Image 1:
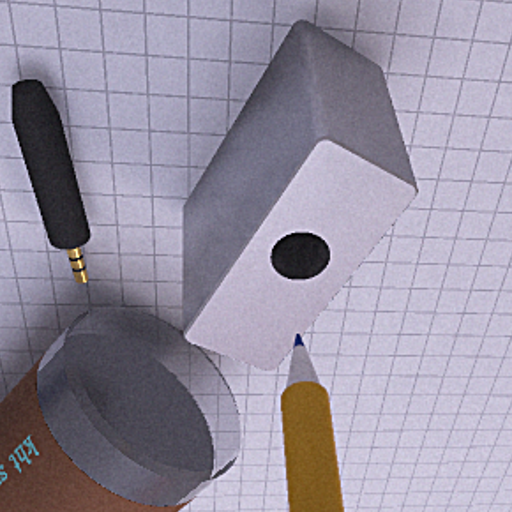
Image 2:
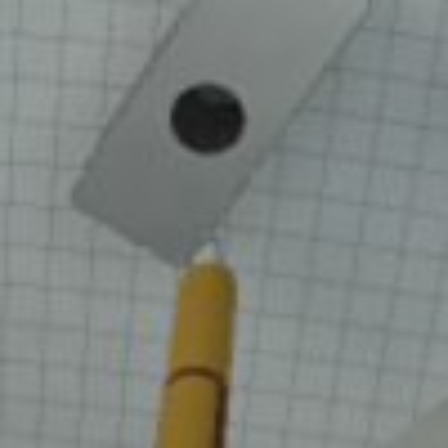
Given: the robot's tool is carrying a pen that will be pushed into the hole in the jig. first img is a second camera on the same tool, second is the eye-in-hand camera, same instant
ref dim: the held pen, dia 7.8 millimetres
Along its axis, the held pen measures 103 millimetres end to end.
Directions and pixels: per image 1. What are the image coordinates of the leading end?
(297, 335)
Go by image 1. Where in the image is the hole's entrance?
(300, 256)
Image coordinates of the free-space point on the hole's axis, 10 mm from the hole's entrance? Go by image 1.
(305, 288)
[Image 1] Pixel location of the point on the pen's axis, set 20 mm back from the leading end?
(306, 415)
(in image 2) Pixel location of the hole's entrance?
(207, 119)
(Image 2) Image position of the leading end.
(214, 238)
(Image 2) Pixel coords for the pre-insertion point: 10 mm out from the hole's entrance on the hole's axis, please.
(203, 134)
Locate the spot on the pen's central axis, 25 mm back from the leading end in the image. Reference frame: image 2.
(205, 316)
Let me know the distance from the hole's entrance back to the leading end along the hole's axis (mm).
33.4
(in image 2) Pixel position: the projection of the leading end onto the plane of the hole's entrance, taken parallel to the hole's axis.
(227, 174)
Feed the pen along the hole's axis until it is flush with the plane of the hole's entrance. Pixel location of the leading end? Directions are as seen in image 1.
(283, 218)
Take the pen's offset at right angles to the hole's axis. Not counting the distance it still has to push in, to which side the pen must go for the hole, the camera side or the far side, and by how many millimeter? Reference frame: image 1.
To the far side, 9.8 mm.
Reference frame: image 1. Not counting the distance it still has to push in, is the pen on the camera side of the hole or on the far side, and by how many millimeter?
On the camera side, 9.8 mm.
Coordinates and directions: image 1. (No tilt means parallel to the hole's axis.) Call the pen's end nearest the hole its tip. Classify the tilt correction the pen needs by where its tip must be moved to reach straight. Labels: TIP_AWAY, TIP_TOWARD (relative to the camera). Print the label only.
TIP_TOWARD
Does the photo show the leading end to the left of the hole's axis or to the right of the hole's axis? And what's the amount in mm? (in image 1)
2.5 mm left
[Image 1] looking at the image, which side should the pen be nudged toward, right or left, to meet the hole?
right
